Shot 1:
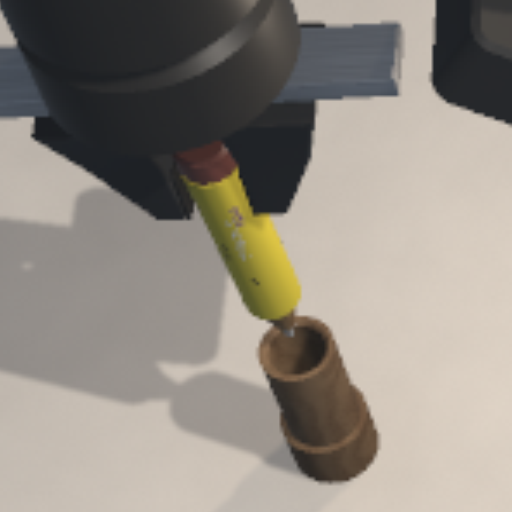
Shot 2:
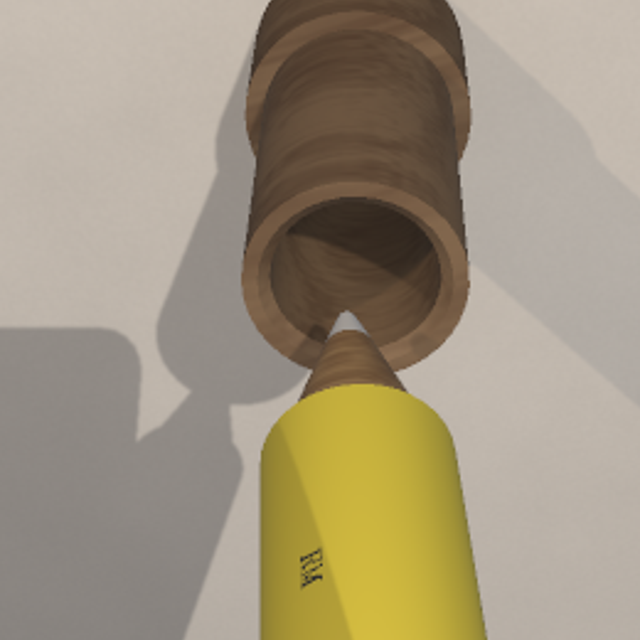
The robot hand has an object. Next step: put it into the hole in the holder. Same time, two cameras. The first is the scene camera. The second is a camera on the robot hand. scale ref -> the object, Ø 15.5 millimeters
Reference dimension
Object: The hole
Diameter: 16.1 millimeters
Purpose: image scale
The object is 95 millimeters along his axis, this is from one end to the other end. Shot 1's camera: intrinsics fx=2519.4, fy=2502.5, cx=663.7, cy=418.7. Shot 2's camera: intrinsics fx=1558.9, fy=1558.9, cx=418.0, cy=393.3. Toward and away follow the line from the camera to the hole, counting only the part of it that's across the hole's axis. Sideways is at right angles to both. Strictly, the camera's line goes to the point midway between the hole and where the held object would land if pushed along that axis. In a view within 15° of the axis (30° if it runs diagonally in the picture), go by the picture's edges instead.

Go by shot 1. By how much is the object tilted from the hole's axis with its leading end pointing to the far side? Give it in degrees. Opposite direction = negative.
3

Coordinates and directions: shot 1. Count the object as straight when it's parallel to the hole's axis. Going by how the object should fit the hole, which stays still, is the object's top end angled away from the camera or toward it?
The top end is angled 3 degrees toward the camera.

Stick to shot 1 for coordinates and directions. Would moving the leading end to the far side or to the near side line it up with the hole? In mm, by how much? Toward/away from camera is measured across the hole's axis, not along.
0.8 mm to the near side

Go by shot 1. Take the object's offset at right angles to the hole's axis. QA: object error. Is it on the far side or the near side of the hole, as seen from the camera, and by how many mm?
Far side, 0.8 mm
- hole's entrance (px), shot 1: (296, 348)
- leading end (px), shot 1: (291, 334)
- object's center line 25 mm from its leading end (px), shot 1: (269, 288)
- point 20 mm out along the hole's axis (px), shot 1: (279, 308)
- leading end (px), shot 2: (346, 318)
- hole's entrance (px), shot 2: (355, 284)
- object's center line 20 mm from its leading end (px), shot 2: (357, 453)
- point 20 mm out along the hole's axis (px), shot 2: (353, 408)
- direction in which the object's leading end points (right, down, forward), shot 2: [-0.08, -0.57, 0.81]
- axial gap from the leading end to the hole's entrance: 5.8 mm
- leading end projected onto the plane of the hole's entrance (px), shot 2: (347, 285)
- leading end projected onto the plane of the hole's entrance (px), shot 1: (295, 345)
